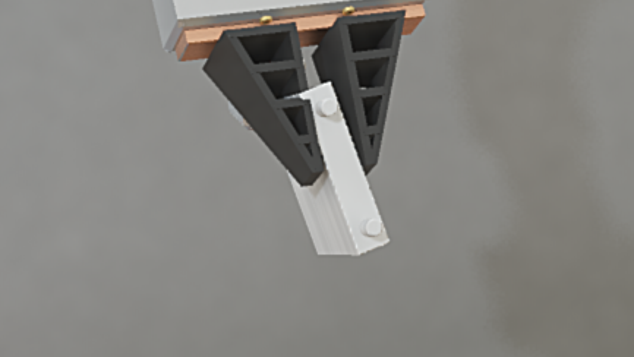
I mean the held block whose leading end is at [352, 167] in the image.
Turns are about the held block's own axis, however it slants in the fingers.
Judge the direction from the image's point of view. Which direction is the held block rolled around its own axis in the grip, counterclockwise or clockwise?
counterclockwise
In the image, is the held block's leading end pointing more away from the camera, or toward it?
toward
